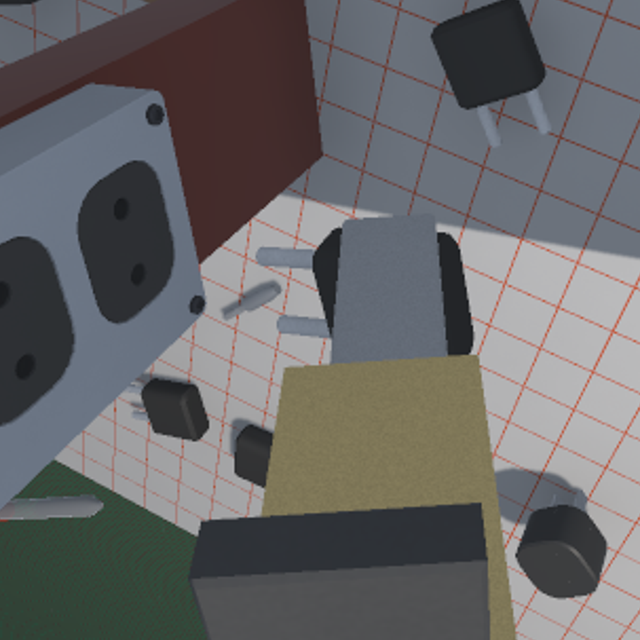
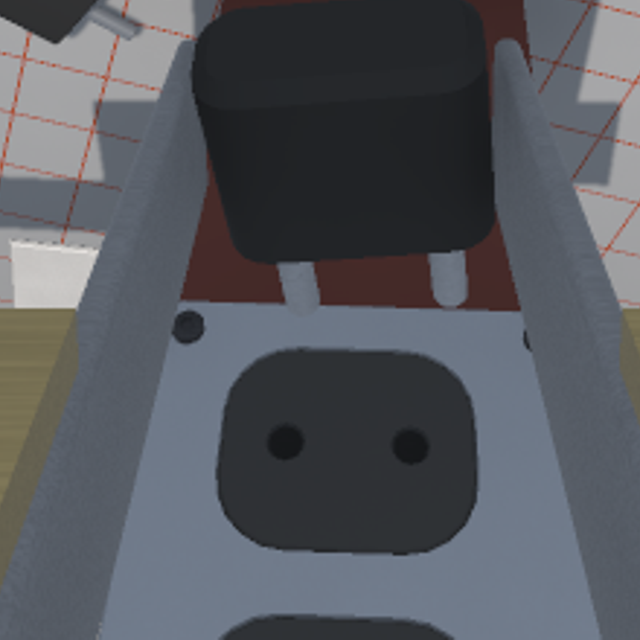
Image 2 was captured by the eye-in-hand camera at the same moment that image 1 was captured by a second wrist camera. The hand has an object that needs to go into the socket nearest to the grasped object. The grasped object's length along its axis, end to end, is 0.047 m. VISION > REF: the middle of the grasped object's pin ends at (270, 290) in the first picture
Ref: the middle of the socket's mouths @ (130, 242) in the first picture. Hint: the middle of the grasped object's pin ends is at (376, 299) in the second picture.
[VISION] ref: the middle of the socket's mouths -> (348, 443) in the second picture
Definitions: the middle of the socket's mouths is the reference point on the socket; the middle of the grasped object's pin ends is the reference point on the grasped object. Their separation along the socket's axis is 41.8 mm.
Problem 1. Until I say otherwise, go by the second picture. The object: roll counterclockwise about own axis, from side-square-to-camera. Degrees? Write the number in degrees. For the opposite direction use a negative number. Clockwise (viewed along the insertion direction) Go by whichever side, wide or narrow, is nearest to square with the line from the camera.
-7
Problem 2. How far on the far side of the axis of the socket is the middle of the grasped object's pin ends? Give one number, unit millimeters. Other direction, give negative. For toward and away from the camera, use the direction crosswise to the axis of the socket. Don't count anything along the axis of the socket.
-3.4
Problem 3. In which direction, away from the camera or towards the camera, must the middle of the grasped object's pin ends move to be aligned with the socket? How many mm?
Away, 3.4 mm
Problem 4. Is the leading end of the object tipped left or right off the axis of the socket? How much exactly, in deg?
Right, 6 deg
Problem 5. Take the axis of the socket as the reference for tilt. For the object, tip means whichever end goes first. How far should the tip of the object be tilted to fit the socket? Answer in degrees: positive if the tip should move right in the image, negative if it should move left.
-6°
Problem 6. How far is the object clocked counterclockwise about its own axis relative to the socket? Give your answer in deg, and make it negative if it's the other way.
2
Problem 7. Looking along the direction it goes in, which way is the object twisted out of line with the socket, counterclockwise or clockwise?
It's twisted 2° counterclockwise out of line.
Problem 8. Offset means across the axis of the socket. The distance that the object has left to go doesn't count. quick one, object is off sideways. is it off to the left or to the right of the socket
to the right
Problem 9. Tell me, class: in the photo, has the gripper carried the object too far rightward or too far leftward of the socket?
It has carried it too far rightward.
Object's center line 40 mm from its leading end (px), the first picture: (429, 304)
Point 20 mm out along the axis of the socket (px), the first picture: (197, 255)
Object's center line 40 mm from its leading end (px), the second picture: (342, 79)
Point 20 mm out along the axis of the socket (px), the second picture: (348, 369)
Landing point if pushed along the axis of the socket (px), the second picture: (372, 466)
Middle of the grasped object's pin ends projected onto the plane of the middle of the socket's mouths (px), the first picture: (125, 262)
